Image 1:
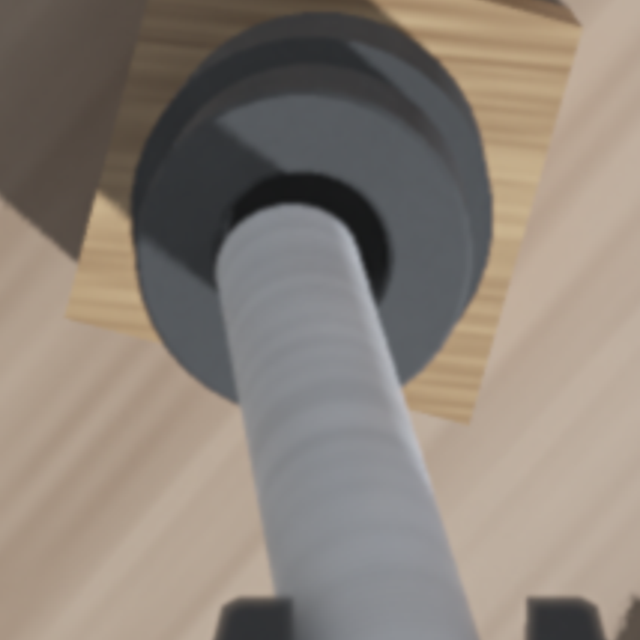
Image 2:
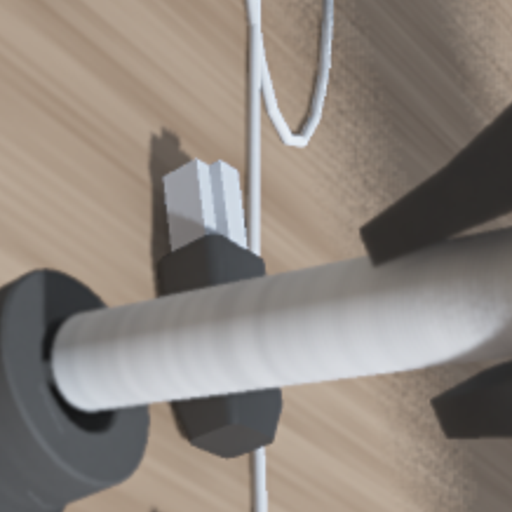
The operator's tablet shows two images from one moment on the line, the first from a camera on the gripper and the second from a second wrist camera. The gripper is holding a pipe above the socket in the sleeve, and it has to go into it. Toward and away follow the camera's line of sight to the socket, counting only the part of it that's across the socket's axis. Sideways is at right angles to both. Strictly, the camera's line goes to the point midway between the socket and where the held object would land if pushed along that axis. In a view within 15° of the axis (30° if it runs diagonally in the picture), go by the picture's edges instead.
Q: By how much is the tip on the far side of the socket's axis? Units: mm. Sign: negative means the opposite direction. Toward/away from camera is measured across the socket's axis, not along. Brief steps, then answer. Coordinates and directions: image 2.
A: Image 2: tip at (88, 361), socket at (81, 375)
Image 1: tip at (287, 268), socket at (302, 256)
Let g be the gap along the axis, d the offset away from image 2's camera, and s the offset downward in image 2
s ≈ -0.9 mm
In image 2 it looks 1.2 mm out along the axis: 0.84 g + 0.55 d = 1.2
In image 1 it looks 1.0 mm out along the axis: 0.24 g - 0.95 d - 0.19 s = 1.0
Solving: g = 1.7 mm, d = -0.4 mm
Answer: -0.4
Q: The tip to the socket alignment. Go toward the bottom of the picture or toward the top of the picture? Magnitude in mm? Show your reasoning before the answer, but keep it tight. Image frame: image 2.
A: Tip at (88, 361), socket at (81, 375)
Gap along the axis ≈ 1.7 mm
Pushed straight in, it lands at (75, 367)
Its miss has a component of 9.5 px toward the top of the picture
Scale that way ≈ 10.08 px/mm
Offset = 9.5 / 10.08 = 0.9 mm
Answer: 0.9 mm down
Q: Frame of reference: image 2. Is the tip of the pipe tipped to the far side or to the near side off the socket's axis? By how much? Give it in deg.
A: 16 degrees to the far side
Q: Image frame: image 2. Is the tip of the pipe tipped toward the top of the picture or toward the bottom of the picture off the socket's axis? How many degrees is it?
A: 11 degrees up
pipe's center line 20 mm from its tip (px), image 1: (330, 440)
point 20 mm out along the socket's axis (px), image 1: (284, 338)
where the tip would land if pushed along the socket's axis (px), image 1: (288, 261)
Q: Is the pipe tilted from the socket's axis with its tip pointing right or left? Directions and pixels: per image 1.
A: left
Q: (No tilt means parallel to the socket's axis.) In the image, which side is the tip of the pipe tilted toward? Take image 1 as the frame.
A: Left
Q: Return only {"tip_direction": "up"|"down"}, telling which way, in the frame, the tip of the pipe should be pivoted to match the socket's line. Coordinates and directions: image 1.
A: {"tip_direction": "down"}
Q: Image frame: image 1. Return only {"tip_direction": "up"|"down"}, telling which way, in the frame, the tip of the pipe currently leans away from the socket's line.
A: {"tip_direction": "up"}
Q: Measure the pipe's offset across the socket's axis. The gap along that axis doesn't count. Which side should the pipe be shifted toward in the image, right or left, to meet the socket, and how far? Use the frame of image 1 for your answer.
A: Right, 1.0 mm
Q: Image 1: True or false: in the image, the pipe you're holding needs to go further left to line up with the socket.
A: False
